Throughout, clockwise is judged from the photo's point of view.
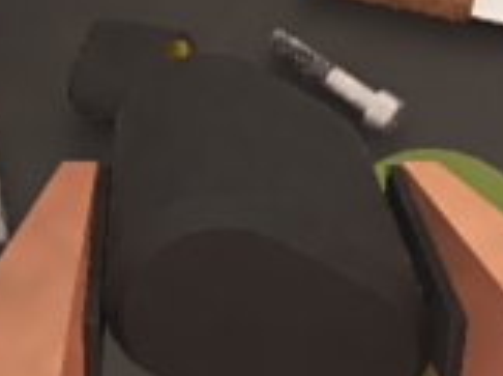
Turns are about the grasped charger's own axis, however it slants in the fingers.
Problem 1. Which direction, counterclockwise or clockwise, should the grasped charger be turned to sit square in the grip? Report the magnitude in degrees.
31 degrees counterclockwise
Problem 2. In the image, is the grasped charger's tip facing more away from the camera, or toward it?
Away
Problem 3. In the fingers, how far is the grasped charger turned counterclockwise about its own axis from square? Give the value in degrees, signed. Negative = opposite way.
-31
